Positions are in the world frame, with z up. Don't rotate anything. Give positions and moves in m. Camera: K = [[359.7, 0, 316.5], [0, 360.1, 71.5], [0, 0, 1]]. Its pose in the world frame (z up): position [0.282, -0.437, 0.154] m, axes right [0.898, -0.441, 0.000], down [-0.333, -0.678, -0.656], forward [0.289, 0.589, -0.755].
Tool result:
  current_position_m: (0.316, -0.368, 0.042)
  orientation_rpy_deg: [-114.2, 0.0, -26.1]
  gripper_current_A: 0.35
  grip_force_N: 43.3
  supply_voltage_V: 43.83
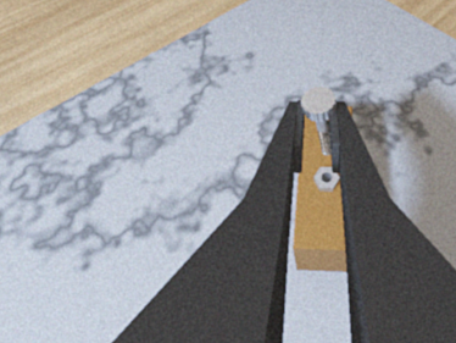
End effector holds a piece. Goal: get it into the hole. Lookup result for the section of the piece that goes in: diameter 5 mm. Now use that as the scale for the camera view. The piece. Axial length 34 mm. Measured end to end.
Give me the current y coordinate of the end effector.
-0.368

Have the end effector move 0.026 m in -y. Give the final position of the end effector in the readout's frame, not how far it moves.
(0.316, -0.394, 0.042)

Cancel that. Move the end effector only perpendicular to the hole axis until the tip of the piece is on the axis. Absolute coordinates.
(0.316, -0.368, 0.042)
